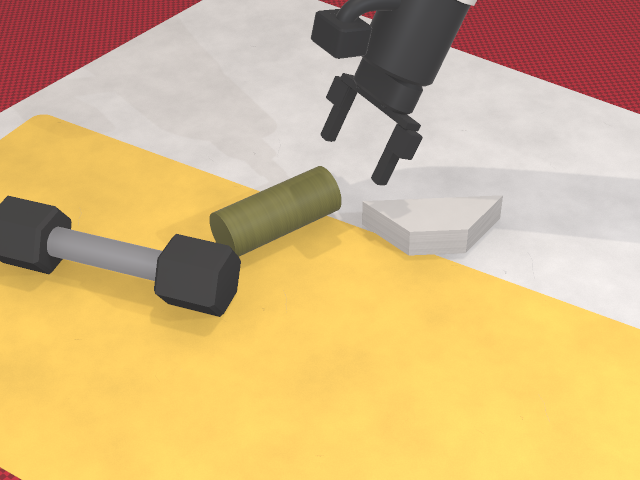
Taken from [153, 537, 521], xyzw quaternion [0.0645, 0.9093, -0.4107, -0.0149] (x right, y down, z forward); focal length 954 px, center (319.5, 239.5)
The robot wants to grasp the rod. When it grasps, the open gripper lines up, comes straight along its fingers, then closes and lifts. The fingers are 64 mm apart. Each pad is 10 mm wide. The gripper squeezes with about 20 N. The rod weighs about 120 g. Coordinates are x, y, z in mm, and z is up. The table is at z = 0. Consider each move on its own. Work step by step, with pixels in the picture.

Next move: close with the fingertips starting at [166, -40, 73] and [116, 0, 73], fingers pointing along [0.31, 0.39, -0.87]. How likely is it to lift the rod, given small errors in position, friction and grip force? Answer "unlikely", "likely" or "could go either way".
Open fingertips: [220, 187] and [291, 213]
Their height above the table: 73 mm
Way in: clear.
Between the pads: nothing. They close 59 mm to the side of it.
Answer: unlikely

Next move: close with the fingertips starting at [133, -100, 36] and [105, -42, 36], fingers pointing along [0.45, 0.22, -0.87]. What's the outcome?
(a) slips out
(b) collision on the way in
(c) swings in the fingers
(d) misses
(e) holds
Open fingertips: [260, 174] and [301, 214]
Their height above the table: 36 mm
Way in: clear.
The fingers overlap it by 9 mm from their tips.
They meet a corner or a slope.
That's too steep for friction to hold.
Answer: a

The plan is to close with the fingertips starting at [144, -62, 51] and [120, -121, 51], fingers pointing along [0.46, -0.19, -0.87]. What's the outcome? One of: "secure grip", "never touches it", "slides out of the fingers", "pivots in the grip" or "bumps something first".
Open fingertips: [249, 189] and [272, 143]
Their height above the table: 51 mm
Way in: clear.
Between the pads: nothing. They close 10 mm short of it.
Answer: never touches it

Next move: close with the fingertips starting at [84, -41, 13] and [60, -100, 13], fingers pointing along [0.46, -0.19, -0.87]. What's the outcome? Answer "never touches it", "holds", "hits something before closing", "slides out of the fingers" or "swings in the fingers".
Open fingertips: [328, 234] and [346, 186]
Their height above the table: 13 mm
Way in: clear.
The fingers overlap it by 12 mm from their tips.
They meet a corner or a slope.
That's too steep for friction to hold.
Answer: slides out of the fingers

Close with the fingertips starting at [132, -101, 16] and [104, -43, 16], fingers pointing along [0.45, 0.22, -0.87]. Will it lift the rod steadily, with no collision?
Open fingertips: [263, 192] and [303, 232]
Their height above the table: 16 mm
Way in: clear.
The fingers overlap it by 32 mm from their tips.
Width at the pads: 40 mm
Once gripped, the pads press on it head-on.
Weight: about 120 g
Center of mass: [276, 211]
The pads can hold that.
Answer: Yes
